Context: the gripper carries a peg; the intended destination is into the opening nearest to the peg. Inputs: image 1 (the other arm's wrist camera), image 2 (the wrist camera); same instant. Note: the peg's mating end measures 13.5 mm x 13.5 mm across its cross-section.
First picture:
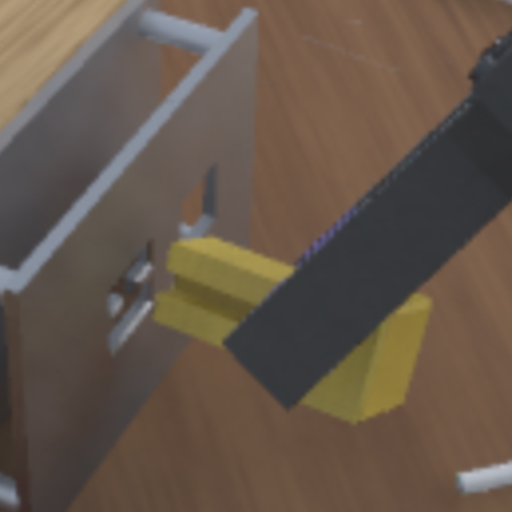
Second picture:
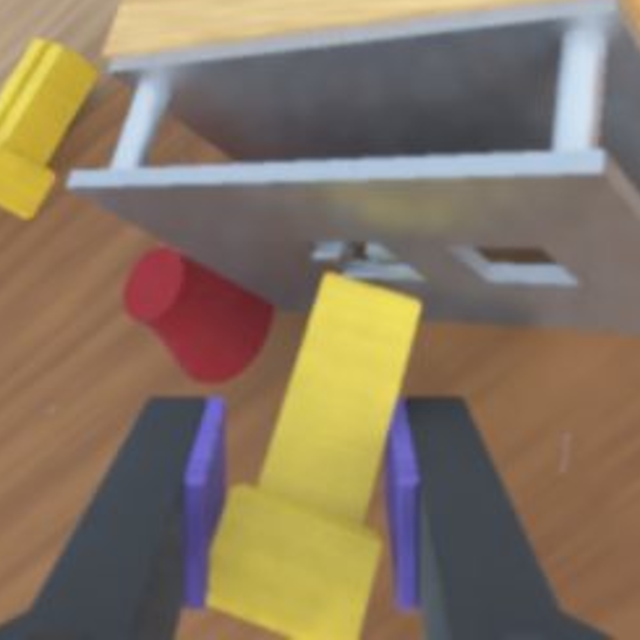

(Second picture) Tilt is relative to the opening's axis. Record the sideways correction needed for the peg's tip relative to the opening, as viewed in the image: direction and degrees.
Left, 5.5°
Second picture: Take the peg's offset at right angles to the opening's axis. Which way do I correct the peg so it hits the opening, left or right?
left
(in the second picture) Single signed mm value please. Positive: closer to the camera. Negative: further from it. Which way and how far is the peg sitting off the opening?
5
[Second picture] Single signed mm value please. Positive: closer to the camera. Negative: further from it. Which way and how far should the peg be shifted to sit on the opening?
-5
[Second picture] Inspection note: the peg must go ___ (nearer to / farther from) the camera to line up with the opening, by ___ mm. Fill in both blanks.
Farther from, 5 mm
